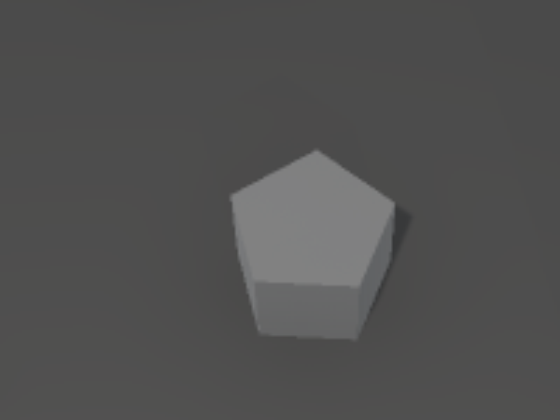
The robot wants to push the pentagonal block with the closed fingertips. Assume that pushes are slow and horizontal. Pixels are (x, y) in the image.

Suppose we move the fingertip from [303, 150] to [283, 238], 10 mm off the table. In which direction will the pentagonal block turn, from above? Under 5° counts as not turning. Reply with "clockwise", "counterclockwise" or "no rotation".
counterclockwise
